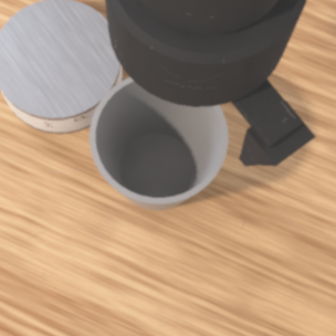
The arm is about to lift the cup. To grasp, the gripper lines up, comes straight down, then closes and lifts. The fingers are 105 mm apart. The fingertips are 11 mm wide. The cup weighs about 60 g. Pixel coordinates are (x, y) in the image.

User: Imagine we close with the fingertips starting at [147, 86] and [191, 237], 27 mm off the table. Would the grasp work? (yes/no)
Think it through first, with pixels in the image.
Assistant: Way in: clear.
The fingers overlap it by 51 mm from their tips.
Width at the pads: 77 mm
Once gripped, the pads press on it head-on.
Weight: about 60 g
Center of mass: [157, 155], 7 mm horizontally from the middle of where it's gripped
The pads can hold that.
Answer: yes
